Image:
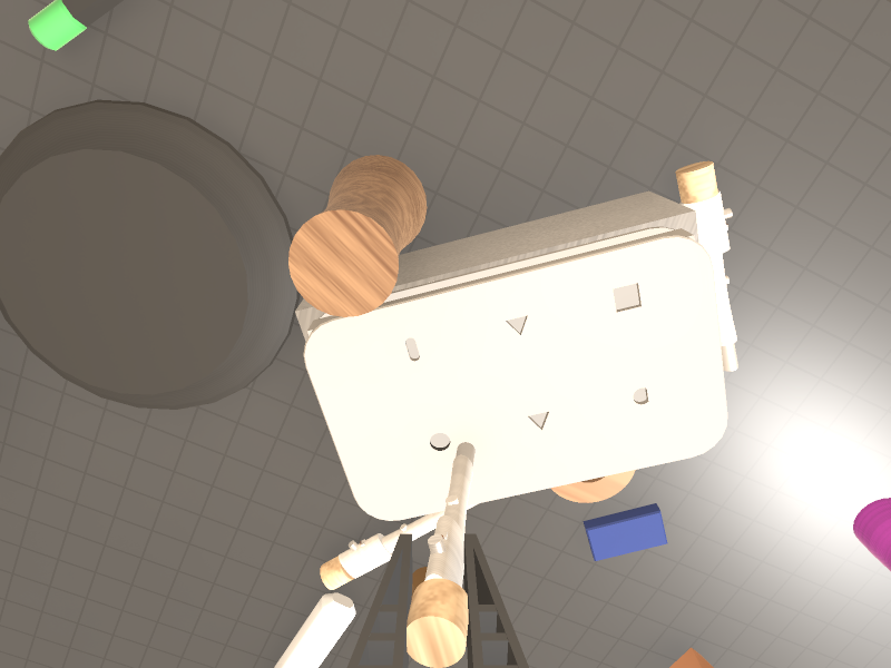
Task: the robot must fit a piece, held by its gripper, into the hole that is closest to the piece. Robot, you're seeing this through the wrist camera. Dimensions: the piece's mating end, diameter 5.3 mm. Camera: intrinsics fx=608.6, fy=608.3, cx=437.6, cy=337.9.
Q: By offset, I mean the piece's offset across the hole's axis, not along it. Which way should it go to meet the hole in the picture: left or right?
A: Left

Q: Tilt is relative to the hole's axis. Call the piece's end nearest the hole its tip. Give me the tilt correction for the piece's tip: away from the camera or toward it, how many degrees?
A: Toward the camera, 5°

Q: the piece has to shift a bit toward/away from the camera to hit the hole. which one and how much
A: toward, 2.8 mm

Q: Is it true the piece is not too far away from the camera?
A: No

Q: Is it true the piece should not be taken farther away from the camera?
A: Yes

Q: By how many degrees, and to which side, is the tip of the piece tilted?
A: 7° to the right
